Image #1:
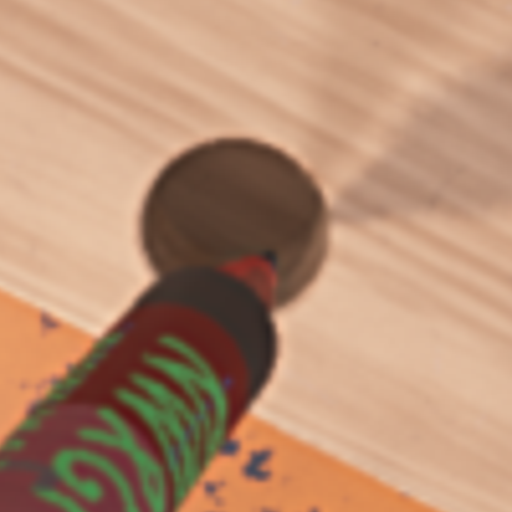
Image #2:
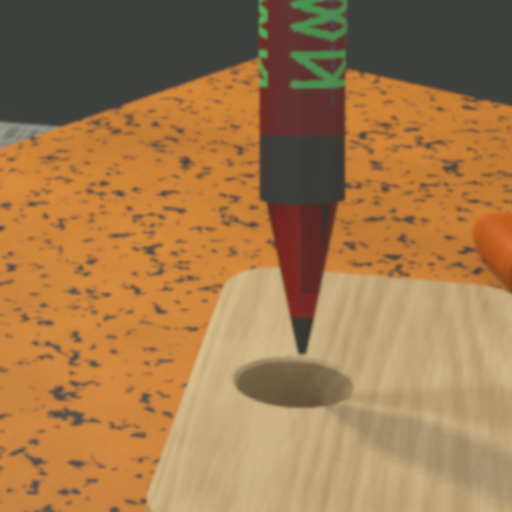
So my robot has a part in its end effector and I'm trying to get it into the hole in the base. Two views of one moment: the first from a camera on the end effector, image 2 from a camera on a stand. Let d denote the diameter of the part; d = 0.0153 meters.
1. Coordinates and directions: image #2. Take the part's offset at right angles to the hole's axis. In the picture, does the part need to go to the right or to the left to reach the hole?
It needs to go to the left.

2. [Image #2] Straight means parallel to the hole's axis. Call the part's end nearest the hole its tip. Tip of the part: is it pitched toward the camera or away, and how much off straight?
Toward, 13°

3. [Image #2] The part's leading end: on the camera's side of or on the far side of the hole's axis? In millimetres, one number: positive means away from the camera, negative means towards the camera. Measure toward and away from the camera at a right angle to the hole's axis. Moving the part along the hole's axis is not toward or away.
-3.9

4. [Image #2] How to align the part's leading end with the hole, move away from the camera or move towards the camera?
away

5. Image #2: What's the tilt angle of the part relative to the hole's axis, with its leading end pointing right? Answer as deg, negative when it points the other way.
3
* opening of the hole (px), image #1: [235, 231]
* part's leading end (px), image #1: [270, 258]
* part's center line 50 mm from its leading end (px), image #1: [139, 419]
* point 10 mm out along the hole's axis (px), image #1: [233, 261]
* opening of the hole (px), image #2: [295, 381]
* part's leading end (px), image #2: [302, 354]
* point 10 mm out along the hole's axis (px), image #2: [298, 330]
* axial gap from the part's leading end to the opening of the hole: 7.2 mm
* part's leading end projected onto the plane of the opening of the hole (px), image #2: [300, 390]
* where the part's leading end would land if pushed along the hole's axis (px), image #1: [271, 237]

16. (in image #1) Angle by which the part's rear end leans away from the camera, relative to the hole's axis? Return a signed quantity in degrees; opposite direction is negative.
-1

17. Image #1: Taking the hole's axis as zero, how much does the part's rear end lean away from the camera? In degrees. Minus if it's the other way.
-1
